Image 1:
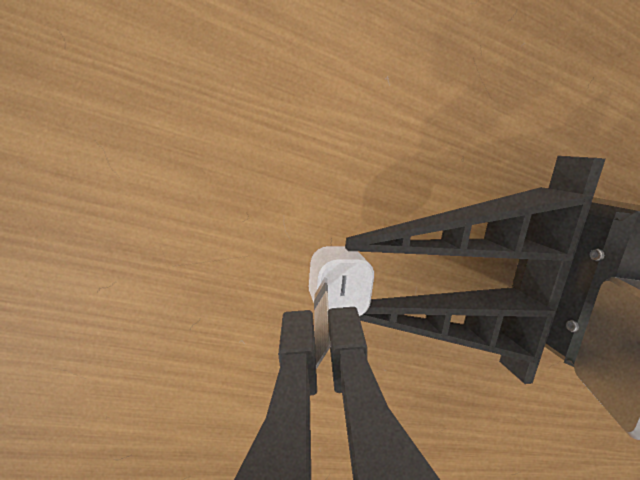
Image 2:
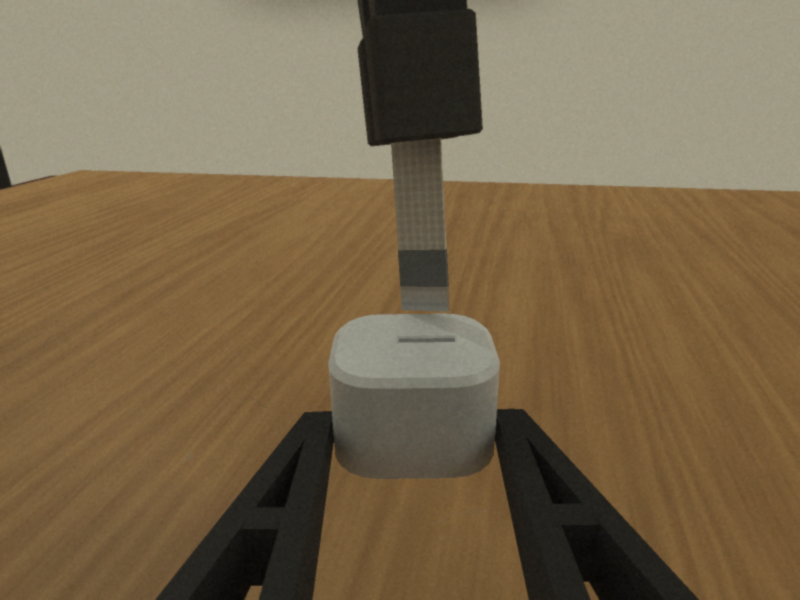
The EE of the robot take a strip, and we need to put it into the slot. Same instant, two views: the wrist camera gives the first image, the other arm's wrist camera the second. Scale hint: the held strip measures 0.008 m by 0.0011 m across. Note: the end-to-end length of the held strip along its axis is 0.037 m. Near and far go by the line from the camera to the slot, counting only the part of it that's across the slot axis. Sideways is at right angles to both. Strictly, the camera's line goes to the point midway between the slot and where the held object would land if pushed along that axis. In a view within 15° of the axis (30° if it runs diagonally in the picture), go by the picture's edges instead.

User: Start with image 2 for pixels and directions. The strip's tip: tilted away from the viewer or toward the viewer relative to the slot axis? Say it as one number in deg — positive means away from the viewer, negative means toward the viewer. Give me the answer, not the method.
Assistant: -11

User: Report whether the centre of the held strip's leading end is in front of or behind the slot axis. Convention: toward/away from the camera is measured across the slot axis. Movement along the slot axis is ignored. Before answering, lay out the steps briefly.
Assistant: Image 2: tip at (425, 309), slot at (426, 338)
Image 1: tip at (320, 286), slot at (343, 286)
Let g be the gap along the axis, d the offset away from image 2's camera, and s the offset to the right in image 2
s ≈ -0.2 mm
In image 2 it looks 4.7 mm out along the axis: 0.89 g + 0.46 d = 4.7
In image 1 it looks -4.3 mm out along the axis: 0.51 g - 0.53 d - 0.68 s = -4.3
Solving: g = 0.6 mm, d = 9.0 mm
Final answer: Behind

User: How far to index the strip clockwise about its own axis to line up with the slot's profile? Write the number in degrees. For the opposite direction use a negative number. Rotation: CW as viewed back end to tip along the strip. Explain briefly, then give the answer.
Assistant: Across its tip, its midline runs from (403, 309) to (449, 310)
Matched to the slot, that would run from (401, 311) to (450, 308)
So it's rolled about 22° clockwise
Final answer: -22

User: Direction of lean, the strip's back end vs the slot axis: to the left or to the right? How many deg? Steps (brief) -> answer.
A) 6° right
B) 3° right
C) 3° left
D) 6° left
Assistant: Tip at (425, 309)
20 mm back along its center line: (418, 186)
If it were straight, that would be at (426, 188)
The difference has a component of 8.1 px to the left
At about 6.53 px/mm, that's 8.1 / 6.53 = 1.2 mm
Its back end leans asin(1.2 / 20) = 3° that way, so its tip points to the right
Final answer: C

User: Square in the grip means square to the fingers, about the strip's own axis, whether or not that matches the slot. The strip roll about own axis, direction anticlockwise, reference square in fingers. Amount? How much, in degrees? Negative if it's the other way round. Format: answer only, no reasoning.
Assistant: -31

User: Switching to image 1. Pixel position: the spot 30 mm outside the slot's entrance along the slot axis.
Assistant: (372, 332)

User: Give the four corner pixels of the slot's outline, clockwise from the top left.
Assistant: (342, 275), (347, 275), (344, 296), (340, 296)

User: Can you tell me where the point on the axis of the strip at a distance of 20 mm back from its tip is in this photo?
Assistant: (321, 318)

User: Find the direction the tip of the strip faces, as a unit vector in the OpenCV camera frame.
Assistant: [-0.02, -0.33, 0.94]

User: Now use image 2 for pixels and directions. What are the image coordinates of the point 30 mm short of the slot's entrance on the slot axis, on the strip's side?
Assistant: (427, 132)

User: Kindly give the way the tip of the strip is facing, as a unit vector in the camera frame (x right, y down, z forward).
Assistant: [0.07, 0.98, 0.21]

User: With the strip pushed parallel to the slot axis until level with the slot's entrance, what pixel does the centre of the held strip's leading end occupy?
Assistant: (425, 313)

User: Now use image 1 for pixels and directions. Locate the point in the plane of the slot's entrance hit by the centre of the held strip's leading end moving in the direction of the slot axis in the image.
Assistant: (320, 285)
